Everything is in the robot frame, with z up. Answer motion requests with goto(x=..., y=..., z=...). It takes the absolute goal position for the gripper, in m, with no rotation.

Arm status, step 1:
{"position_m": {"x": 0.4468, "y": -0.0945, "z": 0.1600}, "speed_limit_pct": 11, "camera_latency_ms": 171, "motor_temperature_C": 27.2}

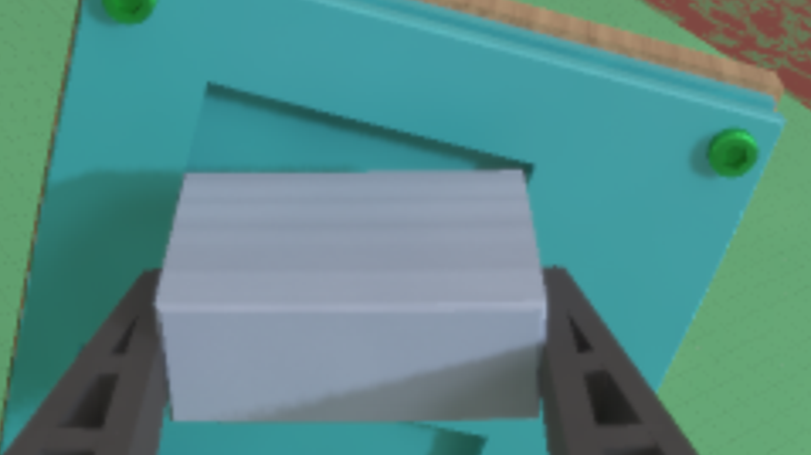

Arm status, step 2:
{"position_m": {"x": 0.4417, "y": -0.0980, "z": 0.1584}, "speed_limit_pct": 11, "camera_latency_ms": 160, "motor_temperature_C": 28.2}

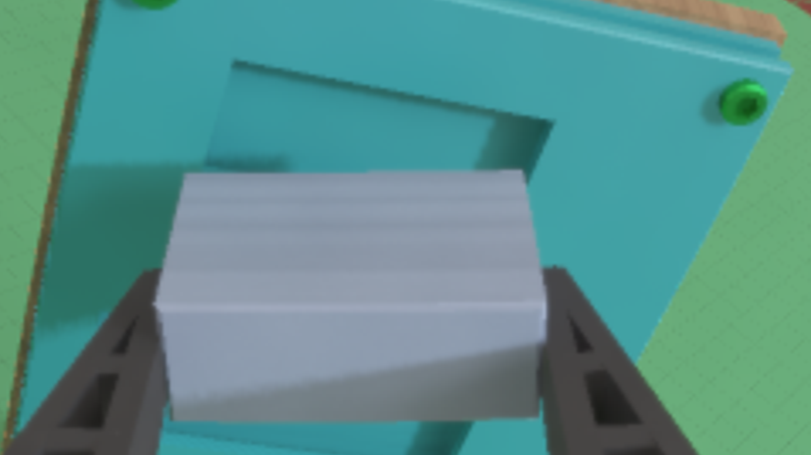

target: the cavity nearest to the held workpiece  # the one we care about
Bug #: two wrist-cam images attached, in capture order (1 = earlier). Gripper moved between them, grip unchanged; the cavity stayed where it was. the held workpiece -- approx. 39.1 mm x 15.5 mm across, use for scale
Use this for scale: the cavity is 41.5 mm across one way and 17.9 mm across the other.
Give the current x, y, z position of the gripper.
{"x": 0.4417, "y": -0.0980, "z": 0.1584}
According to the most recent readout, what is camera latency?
160 ms
